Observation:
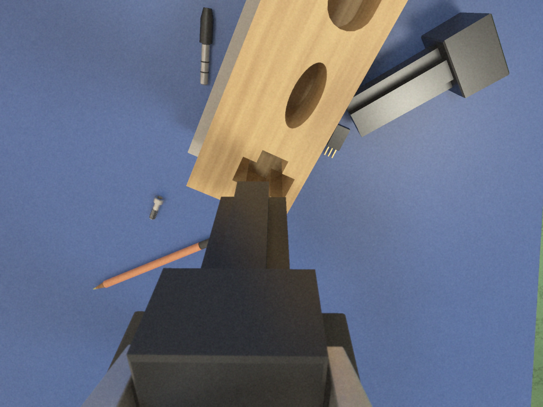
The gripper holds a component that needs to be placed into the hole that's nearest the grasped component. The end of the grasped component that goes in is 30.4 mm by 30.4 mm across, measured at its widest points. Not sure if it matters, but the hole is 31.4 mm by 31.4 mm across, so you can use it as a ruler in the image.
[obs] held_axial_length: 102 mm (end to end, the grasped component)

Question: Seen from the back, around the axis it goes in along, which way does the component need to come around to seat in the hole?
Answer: Clockwise
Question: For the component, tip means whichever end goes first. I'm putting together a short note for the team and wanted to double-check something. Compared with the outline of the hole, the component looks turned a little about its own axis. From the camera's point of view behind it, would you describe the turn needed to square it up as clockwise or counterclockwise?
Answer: Clockwise
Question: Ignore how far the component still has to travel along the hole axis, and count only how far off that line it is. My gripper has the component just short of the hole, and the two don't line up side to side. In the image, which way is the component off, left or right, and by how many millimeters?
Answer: Left, 4 mm
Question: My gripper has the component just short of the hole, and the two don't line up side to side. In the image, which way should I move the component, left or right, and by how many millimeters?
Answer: Right, 4 mm
